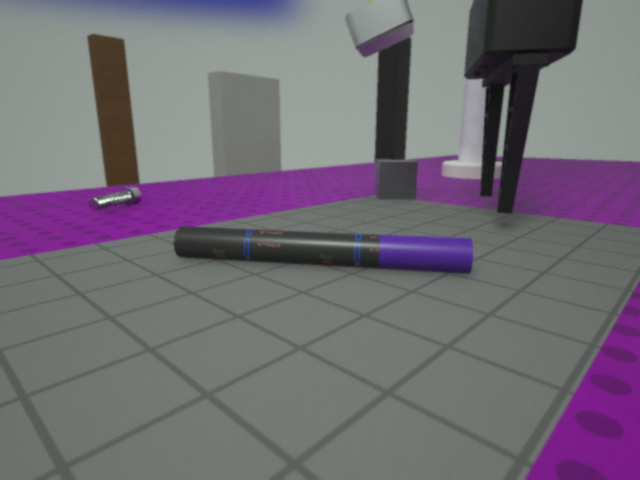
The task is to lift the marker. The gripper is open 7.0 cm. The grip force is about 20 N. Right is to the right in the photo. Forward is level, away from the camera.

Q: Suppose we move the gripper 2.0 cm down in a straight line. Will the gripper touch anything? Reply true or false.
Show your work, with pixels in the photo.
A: Path of the gripper's tip: (494, 203) to (491, 229)
Height above the table: 1.3 cm to -0.7 cm
After 1.3 cm, a finger hits the table at (479, 211).
Answer: true
